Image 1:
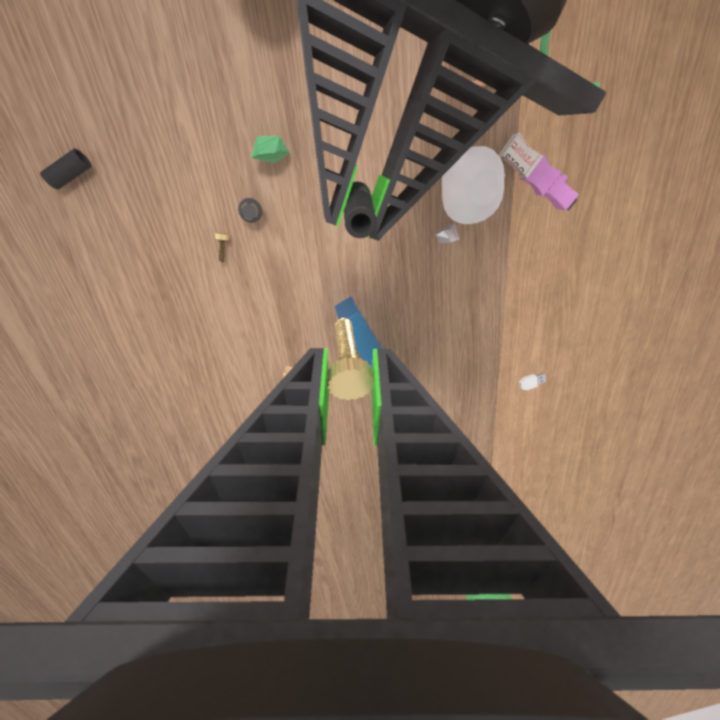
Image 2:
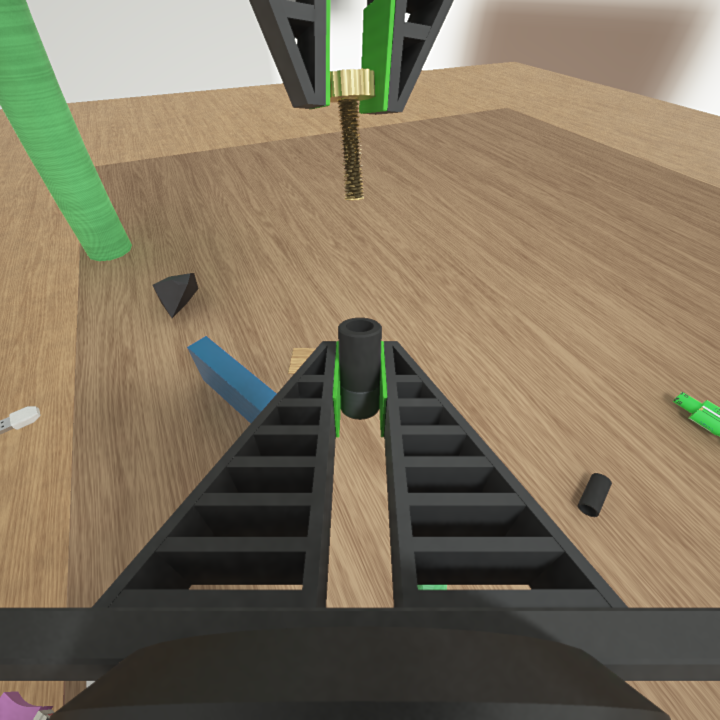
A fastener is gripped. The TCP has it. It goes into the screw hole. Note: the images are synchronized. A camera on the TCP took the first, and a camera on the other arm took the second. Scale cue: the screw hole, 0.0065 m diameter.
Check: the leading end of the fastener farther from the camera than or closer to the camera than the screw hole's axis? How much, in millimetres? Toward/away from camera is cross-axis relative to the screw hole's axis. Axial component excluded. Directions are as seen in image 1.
farther, 20 mm
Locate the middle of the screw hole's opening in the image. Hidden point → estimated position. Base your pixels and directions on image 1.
[360, 223]
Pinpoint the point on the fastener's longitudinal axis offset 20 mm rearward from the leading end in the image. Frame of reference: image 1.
[349, 372]
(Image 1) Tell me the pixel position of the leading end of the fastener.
[343, 324]
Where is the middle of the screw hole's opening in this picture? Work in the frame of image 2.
[359, 325]
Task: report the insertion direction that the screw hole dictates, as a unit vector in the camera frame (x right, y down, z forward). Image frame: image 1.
[-0.06, -0.69, 0.72]
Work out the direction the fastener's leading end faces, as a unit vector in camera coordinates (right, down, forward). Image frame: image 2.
[0.06, 0.86, 0.50]
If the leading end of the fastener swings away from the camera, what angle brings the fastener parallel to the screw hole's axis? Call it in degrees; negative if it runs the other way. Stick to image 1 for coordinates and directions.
2
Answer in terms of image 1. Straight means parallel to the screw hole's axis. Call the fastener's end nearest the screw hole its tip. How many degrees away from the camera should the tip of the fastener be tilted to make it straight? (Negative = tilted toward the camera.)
2°
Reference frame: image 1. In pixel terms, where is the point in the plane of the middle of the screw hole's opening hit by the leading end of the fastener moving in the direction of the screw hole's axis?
[341, 281]
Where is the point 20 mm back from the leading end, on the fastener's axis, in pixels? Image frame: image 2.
[348, 100]
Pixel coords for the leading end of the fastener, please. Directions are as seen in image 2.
[354, 199]
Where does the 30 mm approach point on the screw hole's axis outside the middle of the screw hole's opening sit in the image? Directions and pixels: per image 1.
[367, 272]
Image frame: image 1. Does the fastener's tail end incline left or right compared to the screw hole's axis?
right
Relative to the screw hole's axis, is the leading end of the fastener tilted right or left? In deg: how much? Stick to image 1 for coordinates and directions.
left, 3°
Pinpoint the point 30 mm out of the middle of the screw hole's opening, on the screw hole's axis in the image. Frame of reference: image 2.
[359, 180]
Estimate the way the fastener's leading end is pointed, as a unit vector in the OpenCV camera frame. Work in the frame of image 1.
[-0.11, -0.71, 0.70]
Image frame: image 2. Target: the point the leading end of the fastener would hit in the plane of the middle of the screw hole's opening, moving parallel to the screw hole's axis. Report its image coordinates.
[355, 292]
